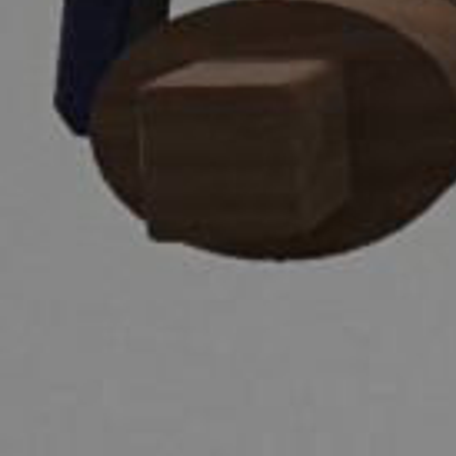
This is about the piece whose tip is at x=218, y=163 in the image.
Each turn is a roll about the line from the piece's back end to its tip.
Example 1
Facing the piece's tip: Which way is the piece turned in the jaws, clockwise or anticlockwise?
Anticlockwise

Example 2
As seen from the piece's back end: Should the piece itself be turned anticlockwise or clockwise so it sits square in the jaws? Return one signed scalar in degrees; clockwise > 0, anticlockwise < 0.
-10
